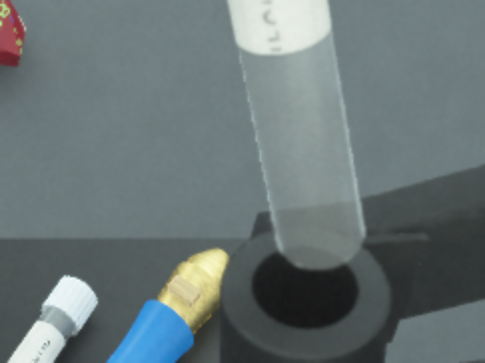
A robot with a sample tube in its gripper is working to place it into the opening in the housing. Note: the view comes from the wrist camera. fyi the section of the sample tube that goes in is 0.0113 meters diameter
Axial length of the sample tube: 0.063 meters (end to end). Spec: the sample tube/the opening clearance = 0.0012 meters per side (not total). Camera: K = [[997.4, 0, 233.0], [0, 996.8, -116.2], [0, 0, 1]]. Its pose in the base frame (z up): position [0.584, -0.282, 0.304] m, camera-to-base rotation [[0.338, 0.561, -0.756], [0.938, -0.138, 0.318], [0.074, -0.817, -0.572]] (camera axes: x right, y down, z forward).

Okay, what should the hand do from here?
Swing the sample tube's tail end 10.9° right and 3.5° towards the camera, pivoting on its tip. Shift the sample tube 1.9 mm left and 3.4 mm towards the camera. Then push it straight in.
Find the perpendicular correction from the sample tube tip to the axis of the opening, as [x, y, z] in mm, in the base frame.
[2.1, -3.2, 0.4]
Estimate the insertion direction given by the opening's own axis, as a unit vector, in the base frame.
[0.20, 0.00, -0.98]
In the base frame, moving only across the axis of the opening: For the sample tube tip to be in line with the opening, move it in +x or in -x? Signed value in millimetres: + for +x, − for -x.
2.1
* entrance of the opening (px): (304, 285)
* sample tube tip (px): (321, 241)
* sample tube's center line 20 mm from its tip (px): (297, 108)
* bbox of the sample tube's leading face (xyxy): [282, 215, 361, 269]
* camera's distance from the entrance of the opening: 13.7 cm
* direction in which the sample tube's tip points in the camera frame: [0.18, 0.93, 0.33]
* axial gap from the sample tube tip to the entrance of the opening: 4.3 mm
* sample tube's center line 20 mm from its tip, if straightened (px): (328, 114)
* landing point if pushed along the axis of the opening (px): (320, 267)
